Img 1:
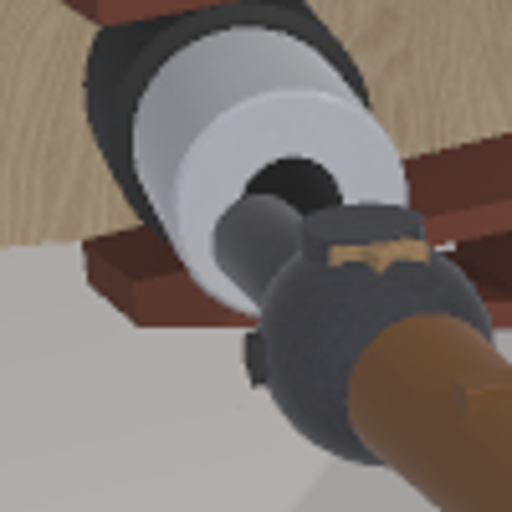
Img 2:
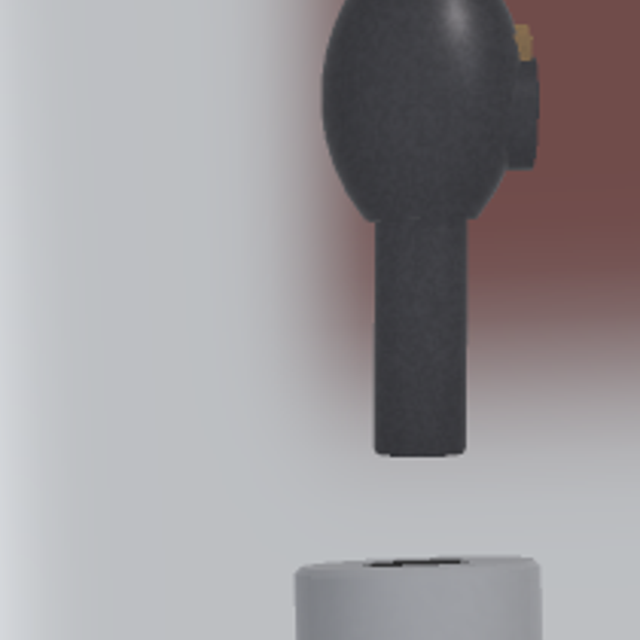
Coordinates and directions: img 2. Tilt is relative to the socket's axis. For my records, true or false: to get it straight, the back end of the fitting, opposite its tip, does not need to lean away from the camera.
False

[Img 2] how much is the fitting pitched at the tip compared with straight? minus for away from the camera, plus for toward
-6.0°

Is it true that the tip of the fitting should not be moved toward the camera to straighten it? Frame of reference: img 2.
No

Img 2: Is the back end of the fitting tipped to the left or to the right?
right

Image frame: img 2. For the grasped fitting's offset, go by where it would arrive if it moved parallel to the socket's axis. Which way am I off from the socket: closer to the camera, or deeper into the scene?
Deeper into the scene.

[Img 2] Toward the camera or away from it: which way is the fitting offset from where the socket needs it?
Away
